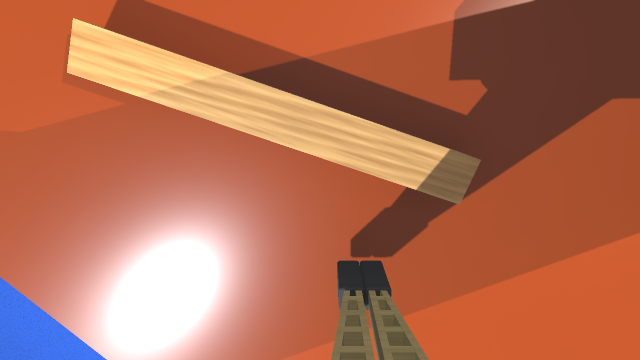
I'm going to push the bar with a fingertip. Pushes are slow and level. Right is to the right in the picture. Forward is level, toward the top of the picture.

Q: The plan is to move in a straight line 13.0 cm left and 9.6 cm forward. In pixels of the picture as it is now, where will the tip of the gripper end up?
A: [30, 45]

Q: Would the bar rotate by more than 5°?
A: No.

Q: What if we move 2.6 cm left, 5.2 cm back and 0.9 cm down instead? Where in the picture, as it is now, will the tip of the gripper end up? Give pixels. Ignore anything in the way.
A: [306, 347]
